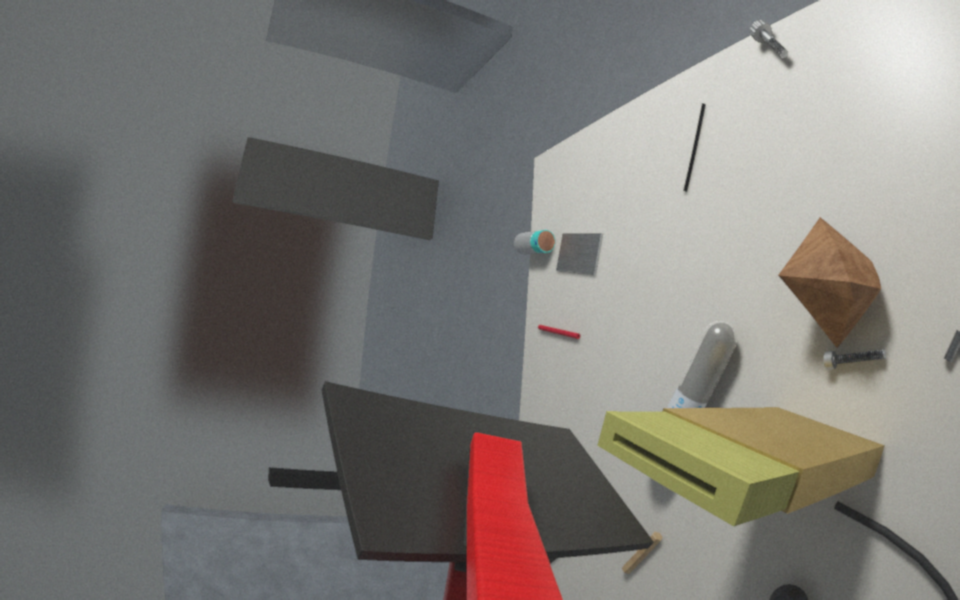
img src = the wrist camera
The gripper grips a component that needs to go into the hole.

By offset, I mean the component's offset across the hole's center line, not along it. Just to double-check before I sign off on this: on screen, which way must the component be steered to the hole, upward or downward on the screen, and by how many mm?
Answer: Upward, 6.1 mm
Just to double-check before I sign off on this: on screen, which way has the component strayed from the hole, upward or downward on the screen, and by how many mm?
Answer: Downward, 6.1 mm
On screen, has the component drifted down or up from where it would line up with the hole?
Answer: Down
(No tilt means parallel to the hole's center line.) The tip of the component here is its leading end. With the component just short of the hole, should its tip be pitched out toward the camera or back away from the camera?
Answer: Out toward the camera
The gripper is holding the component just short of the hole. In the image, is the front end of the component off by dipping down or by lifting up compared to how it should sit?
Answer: down
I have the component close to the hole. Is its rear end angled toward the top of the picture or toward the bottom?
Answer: Top
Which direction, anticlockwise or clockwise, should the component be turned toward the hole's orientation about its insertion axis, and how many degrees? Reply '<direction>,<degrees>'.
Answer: anticlockwise,19
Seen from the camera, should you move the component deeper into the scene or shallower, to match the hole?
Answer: Deeper
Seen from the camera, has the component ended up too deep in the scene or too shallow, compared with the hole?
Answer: Too shallow
